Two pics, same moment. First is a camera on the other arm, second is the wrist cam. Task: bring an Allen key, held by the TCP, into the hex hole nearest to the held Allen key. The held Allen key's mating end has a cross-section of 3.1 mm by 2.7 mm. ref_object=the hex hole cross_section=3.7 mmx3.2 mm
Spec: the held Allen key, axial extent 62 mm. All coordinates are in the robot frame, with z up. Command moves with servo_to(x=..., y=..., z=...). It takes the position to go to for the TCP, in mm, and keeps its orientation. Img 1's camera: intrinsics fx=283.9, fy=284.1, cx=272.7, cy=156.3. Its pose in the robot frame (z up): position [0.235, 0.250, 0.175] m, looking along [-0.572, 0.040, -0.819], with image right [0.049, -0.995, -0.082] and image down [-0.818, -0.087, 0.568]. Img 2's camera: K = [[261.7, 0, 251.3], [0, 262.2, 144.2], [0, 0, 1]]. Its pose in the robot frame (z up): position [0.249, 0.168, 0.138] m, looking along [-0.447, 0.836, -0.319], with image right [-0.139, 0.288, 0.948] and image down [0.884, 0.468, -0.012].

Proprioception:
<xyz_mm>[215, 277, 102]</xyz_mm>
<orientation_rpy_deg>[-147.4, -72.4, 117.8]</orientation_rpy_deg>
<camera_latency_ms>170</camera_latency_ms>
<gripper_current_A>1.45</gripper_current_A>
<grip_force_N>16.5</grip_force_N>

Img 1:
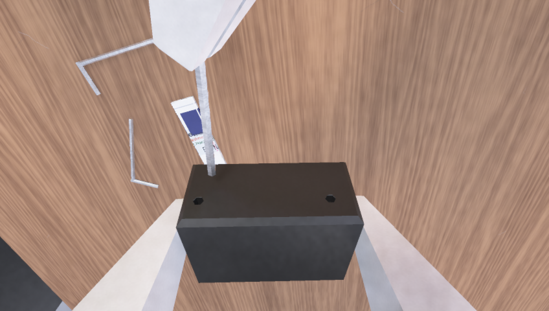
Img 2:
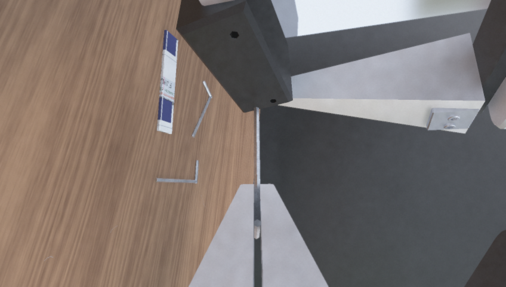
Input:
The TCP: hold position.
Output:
servo_to(x=215, y=277, z=102)
